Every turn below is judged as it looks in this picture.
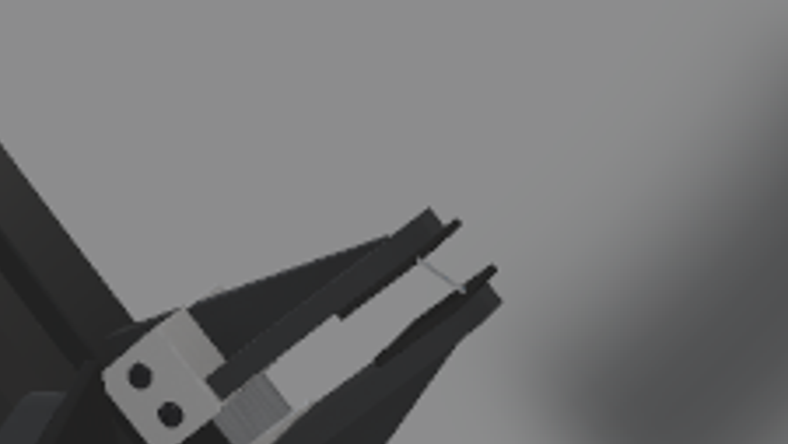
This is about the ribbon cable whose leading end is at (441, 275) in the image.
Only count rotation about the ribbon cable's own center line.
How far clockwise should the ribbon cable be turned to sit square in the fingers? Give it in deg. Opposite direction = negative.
17
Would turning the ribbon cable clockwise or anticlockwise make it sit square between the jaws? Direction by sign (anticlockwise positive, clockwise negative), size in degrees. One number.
-17
